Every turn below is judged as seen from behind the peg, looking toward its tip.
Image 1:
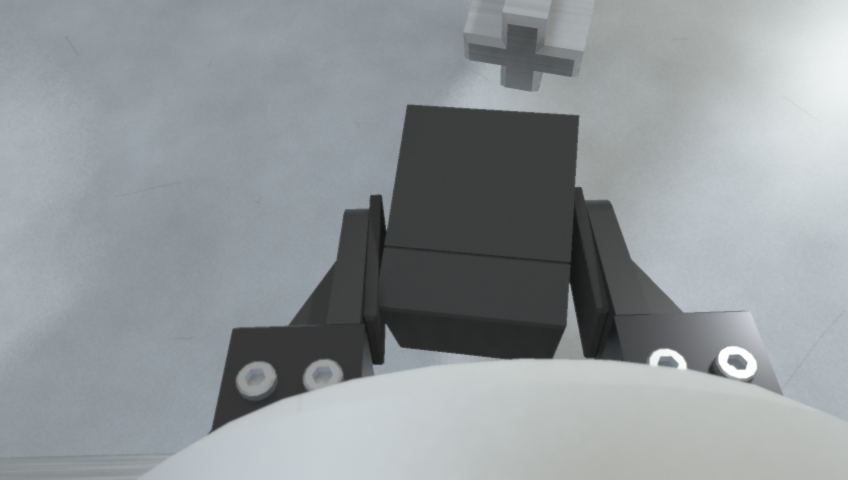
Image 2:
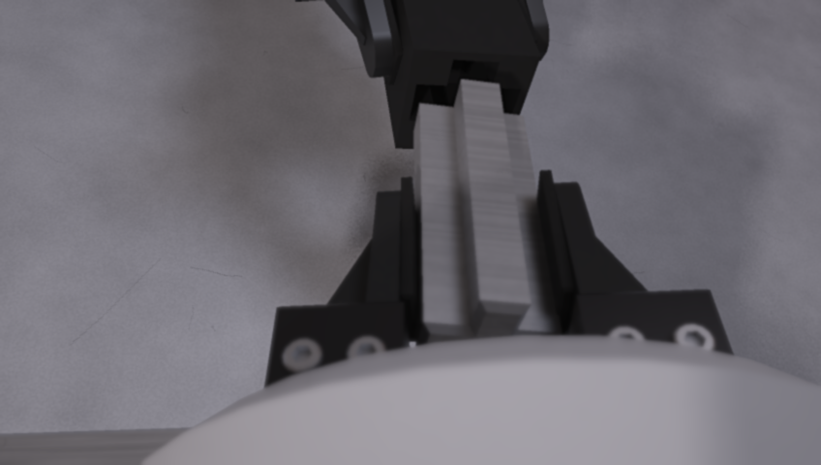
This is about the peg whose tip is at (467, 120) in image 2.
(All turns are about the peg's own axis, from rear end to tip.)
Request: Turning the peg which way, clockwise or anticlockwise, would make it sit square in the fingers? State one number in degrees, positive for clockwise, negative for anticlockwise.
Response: -13

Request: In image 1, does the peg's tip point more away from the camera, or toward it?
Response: Toward

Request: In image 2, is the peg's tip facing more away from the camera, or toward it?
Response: Away
